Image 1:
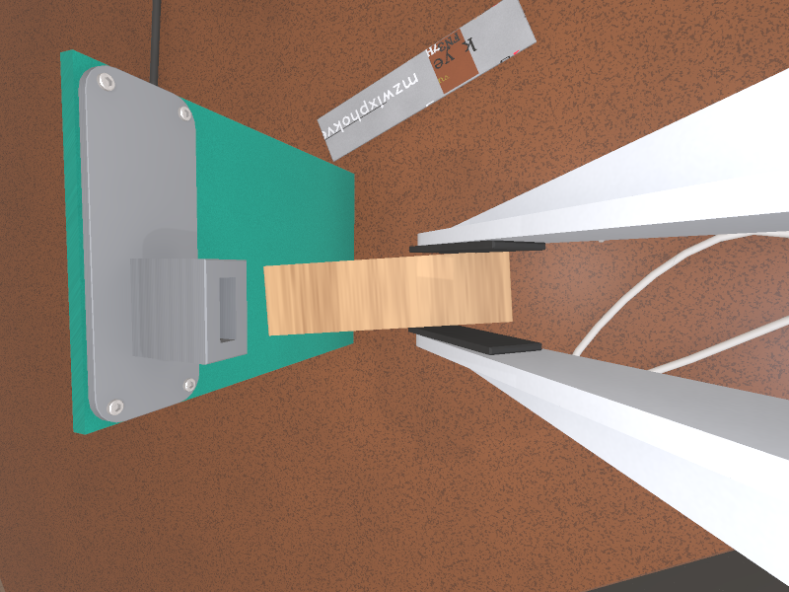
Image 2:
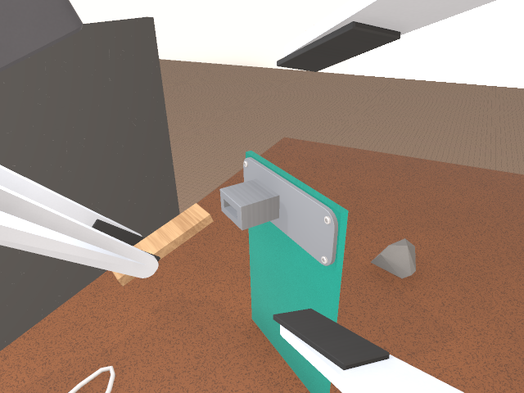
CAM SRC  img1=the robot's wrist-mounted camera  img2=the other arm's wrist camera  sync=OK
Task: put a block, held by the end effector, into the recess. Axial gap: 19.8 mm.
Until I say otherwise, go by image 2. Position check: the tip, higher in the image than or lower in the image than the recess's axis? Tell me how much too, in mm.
higher, 3.1 mm
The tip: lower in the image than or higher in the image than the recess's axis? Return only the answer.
higher
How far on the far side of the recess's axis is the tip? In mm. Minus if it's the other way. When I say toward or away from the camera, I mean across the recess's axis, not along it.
-6.6
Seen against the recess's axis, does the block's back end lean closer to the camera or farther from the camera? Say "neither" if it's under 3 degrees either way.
farther
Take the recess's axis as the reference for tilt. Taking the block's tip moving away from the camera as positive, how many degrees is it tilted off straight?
-6.2°
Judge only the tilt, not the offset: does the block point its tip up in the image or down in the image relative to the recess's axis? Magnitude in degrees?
up, 18.1 degrees
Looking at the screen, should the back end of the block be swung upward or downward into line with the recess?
upward
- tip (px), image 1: (269, 300)
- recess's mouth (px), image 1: (228, 309)
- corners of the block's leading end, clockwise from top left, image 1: (263, 266), (270, 266), (275, 332), (268, 335)
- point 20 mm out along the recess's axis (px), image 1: (283, 312)
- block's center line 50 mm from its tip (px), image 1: (454, 288)
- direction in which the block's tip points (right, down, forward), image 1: [-1.00, 0.06, 0.05]
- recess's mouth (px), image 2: (230, 209)
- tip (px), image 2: (204, 211)
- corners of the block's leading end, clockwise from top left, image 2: (196, 202), (210, 214), (213, 221), (199, 209)
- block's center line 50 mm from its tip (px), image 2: (136, 260)
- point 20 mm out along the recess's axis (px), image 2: (202, 217)
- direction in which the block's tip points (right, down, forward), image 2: [0.76, -0.56, 0.33]
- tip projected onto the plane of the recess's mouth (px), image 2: (232, 203)
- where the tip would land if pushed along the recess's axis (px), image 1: (212, 297)
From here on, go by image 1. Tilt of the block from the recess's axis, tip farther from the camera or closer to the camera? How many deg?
closer, 18.0 degrees
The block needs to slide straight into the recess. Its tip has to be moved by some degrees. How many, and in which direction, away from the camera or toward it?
18.0 degrees, away from the camera.
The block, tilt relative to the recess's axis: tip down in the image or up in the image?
down
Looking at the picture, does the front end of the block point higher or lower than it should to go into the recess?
lower
